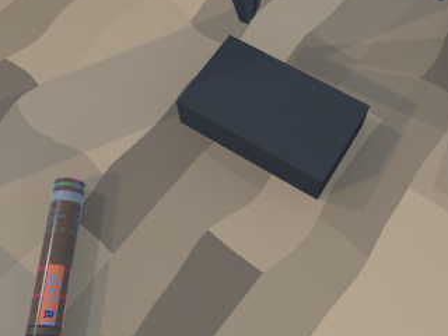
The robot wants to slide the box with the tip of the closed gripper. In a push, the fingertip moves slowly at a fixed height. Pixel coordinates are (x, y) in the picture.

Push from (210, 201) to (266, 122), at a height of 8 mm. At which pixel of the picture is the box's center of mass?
(271, 114)

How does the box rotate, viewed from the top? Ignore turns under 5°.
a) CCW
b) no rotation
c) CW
b
